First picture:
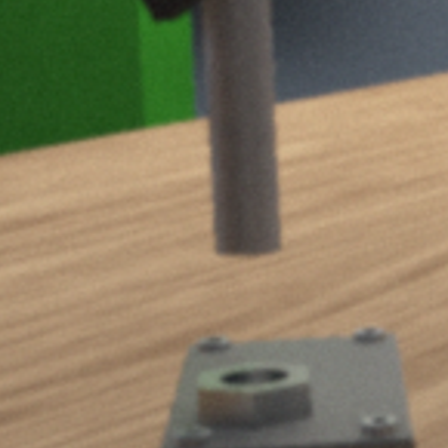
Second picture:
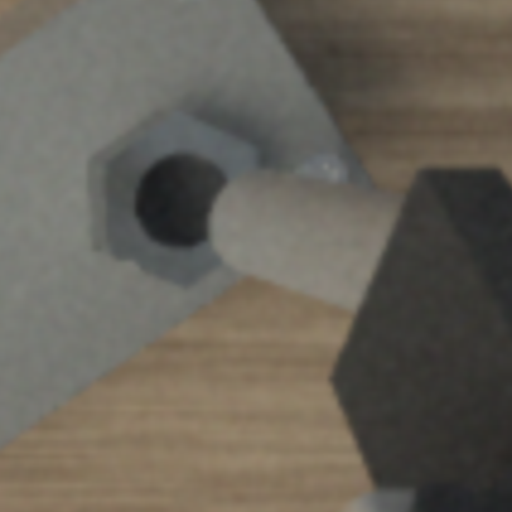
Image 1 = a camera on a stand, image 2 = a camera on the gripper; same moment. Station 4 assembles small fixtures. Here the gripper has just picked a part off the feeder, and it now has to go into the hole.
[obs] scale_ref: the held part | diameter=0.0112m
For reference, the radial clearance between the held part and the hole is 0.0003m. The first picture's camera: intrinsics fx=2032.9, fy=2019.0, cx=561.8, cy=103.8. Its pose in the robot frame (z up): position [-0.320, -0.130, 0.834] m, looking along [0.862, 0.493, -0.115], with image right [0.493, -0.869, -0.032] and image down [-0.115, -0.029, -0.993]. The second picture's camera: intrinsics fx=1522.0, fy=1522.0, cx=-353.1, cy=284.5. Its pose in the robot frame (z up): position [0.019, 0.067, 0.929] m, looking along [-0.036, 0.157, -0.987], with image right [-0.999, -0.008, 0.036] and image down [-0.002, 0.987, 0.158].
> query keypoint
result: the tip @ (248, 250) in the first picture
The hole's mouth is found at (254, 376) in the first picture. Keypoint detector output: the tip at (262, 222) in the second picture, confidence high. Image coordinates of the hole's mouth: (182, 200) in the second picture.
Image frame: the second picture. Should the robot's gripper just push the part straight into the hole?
Yes. It's lined up and straight, so slide it straight in.
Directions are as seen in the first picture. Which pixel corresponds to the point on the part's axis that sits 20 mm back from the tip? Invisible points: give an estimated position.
(242, 134)
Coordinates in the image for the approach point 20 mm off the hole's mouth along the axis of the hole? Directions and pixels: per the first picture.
(248, 262)
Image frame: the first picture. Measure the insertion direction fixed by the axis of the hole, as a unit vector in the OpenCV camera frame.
[0.03, 0.99, 0.11]
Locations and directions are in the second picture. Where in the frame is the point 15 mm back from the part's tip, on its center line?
(329, 240)
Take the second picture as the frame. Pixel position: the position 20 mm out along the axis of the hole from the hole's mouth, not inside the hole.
(254, 220)
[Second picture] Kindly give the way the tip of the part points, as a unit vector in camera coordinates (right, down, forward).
[-0.04, -0.16, 0.99]
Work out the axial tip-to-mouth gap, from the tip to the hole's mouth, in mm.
22.1
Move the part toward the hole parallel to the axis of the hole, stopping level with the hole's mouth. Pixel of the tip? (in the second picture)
(182, 200)
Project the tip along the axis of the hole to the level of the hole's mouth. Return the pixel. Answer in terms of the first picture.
(254, 376)
